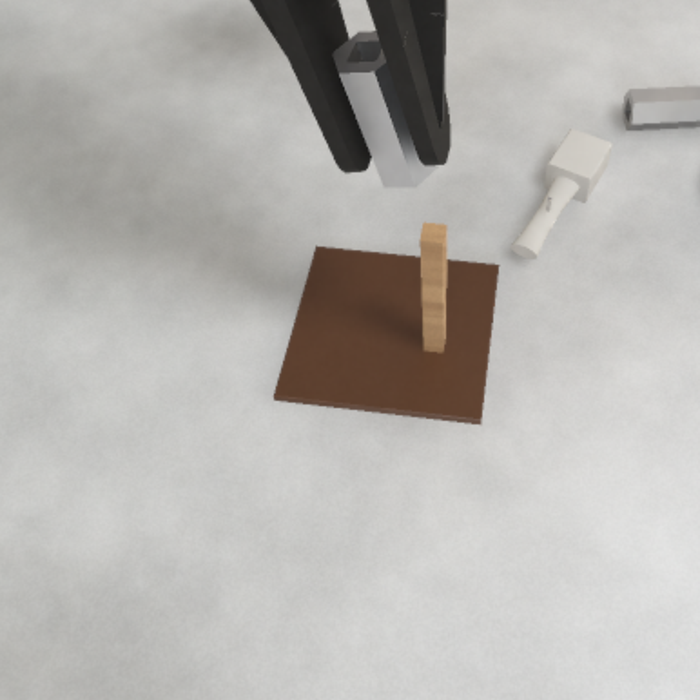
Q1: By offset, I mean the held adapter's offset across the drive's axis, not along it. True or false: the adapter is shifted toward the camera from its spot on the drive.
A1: False

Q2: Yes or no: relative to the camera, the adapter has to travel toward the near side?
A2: Yes

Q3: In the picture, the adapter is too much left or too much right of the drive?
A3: Too much left

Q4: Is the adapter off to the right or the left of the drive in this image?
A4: The left

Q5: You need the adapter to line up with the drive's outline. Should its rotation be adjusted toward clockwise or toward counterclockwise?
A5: It should be adjusted toward counterclockwise.

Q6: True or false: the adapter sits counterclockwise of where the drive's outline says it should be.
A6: False.

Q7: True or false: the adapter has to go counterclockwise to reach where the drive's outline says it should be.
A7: True.

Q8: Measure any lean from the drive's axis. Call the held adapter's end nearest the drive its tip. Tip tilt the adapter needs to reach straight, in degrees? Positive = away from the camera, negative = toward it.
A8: +3°

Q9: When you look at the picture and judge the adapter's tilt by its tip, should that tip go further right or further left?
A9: The tip should go further left.

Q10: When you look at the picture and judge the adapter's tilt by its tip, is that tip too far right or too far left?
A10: The tip is too far right.

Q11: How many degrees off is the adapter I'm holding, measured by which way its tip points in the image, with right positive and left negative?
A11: 13°
